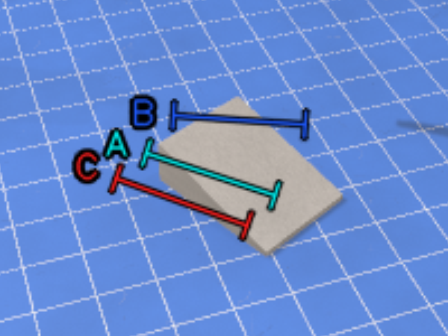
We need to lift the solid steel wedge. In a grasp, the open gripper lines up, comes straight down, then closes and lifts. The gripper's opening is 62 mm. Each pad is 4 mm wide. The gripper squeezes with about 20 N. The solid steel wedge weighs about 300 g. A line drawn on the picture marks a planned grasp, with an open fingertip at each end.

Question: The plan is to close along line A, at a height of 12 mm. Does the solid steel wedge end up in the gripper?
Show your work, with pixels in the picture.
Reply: Open fingertips: (146, 153) and (275, 195)
Way in: clear.
The fingers overlap it by 9 mm from their tips.
They meet a corner or a slope.
That's too steep for friction to hold.
Answer: No
